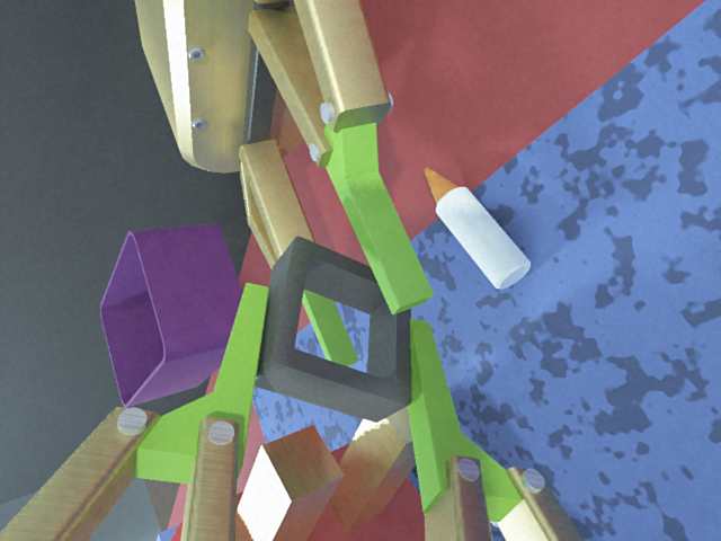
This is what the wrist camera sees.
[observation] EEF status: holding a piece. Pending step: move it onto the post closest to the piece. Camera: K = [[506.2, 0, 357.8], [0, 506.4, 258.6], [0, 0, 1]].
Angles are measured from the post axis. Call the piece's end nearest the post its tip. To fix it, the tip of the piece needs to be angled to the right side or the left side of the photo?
It needs to be angled to the right side.

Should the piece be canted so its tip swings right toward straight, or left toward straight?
Right

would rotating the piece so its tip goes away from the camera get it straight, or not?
no

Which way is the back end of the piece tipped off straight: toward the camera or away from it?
The back end is tipped toward the camera.

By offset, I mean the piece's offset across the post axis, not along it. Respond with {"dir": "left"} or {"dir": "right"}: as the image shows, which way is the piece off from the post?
{"dir": "left"}

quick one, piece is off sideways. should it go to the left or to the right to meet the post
to the right

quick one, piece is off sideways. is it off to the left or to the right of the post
to the left

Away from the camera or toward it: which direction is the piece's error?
Away from the camera.

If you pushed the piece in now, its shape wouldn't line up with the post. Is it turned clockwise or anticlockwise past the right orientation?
It's turned clockwise past it.
